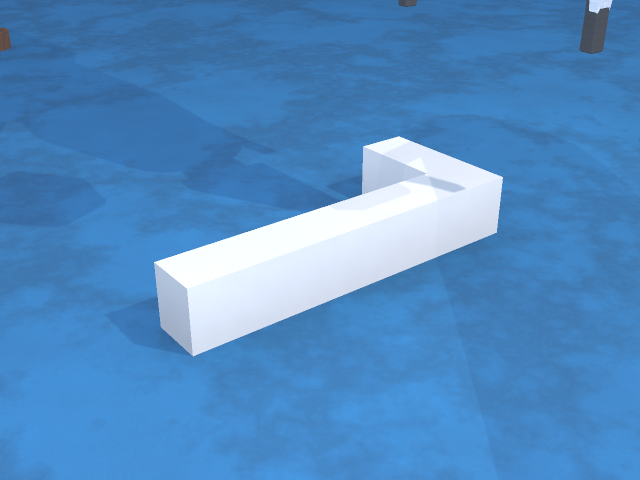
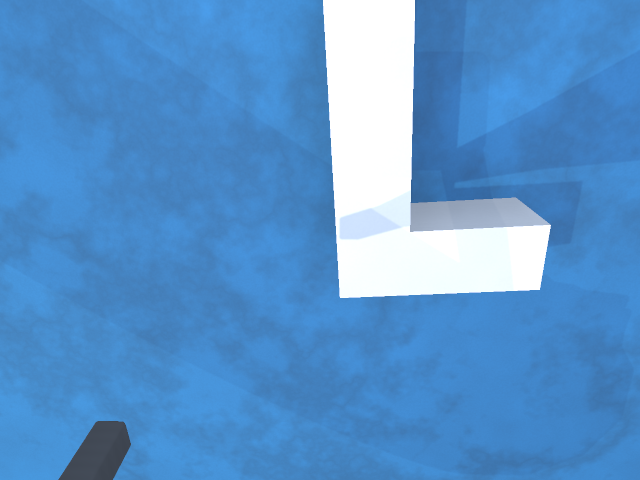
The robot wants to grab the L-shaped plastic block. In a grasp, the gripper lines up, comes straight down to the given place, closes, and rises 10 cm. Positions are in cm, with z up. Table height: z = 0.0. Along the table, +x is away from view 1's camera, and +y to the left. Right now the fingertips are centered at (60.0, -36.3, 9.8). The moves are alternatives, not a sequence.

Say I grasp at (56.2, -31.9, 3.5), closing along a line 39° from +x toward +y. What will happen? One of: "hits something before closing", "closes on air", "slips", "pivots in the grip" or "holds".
closes on air

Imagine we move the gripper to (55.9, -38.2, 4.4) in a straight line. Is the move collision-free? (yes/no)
yes

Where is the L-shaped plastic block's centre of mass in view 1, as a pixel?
(362, 229)

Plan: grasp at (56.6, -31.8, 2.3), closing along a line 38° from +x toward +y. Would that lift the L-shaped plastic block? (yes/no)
yes

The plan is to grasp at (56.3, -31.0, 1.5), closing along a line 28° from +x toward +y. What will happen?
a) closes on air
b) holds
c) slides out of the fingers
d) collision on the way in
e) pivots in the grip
b

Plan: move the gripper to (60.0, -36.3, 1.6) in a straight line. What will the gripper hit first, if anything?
The L-shaped plastic block

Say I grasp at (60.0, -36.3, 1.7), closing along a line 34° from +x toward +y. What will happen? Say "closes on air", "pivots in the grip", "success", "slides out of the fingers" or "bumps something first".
bumps something first

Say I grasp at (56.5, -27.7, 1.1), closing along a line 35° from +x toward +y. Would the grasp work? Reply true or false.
true

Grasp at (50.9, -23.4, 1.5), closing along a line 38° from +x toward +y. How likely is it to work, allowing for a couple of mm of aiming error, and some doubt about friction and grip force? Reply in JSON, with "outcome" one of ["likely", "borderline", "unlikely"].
{"outcome": "borderline"}

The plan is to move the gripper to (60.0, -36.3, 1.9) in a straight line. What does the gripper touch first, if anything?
The L-shaped plastic block

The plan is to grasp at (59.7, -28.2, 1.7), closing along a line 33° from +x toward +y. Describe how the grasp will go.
A finger hits the L-shaped plastic block on the way in.

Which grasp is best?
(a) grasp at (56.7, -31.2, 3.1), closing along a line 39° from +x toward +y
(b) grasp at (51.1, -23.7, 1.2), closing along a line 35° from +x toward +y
(b)
